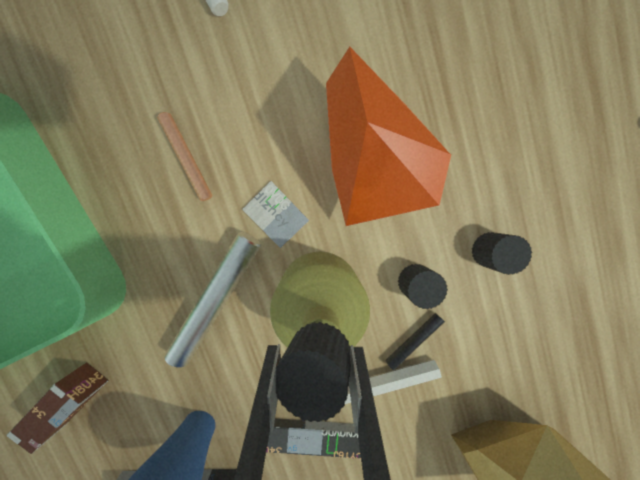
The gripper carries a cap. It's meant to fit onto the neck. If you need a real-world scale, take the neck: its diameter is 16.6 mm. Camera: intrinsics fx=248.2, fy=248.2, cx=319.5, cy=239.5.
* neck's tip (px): [320, 339]
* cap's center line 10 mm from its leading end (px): [315, 369]
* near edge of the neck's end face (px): [320, 319]
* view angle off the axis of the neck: 29 degrees
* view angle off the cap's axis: 32 degrees
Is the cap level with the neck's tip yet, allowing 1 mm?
no
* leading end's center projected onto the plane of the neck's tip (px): [320, 339]
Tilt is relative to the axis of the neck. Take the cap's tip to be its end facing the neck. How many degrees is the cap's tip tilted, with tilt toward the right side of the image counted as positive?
11°
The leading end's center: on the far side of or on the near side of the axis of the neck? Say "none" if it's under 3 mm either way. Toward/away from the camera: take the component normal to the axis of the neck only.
none
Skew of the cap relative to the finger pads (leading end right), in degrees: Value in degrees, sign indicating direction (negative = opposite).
+11
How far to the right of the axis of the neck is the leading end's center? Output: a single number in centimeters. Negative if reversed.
0.00
